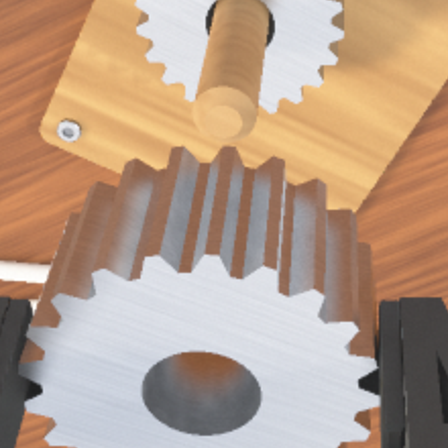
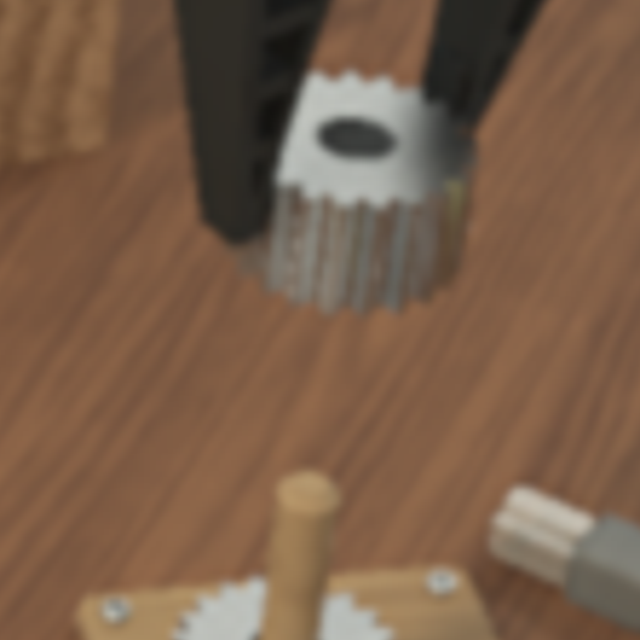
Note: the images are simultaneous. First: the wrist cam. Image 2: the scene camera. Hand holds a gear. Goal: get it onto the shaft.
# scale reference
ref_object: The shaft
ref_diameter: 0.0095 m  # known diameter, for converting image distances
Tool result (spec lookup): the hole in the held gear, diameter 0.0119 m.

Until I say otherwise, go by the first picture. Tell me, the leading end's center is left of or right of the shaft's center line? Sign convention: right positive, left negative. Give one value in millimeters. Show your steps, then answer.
Leading end at (219, 277), shaft at (223, 122)
Gap along the axis ≈ 39.6 mm
Pushed straight on, it lands at (244, 104)
Its miss has a component of 18.1 px right
Scale that way ≈ 6.96 px/mm
Offset = 18.1 / 6.96 = 2.6 mm
=> 2.6
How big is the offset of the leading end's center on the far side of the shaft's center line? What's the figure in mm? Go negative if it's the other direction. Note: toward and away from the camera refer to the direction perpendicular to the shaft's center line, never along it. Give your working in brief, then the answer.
The first picture: leading end at (219, 277), shaft at (223, 122)
The second picture: leading end at (341, 246), shaft at (310, 483)
Let g be the gap along the axis, d the offset away from the first picture's camera, and s the offset to the right in the first picture
s ≈ 2.6 mm
In the first picture it looks 17.4 mm out along the axis: 0.52 g + 0.85 d - 0.01 s = 17.4
In the second picture it looks 34.4 mm out along the axis: 0.8 g - 0.47 d + 0.36 s = 34.4
Solving: g = 39.6 mm, d = -3.7 mm
=> -3.7
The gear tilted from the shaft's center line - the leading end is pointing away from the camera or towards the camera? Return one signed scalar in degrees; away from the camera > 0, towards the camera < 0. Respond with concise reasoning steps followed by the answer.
If it were straight, the gear would be seen about 40° from end-on
It's seen about 40° from end-on
Its rear end leans 40 - 40 = 0°
=> 0
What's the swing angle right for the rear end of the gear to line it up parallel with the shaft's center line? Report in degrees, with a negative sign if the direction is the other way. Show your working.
Leading end at (219, 277)
10 mm back along its center line: (210, 337)
If it were straight, that would be at (210, 337)
The difference has a component of 0.0 px right
At about 9.53 px/mm, that's 0.0 / 9.53 = 0.0 mm
Its rear end leans asin(0.0 / 10) = 0° that way
=> 0
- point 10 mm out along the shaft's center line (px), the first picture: (216, 159)
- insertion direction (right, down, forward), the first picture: [-0.02, -0.61, 0.79]
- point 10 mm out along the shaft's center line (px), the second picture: (317, 429)
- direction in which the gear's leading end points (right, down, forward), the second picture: [-0.09, 0.84, 0.53]
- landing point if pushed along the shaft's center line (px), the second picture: (311, 465)
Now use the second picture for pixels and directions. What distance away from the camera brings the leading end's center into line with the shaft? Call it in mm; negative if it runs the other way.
-4.4
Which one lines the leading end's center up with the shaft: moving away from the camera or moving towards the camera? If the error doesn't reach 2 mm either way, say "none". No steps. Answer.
towards
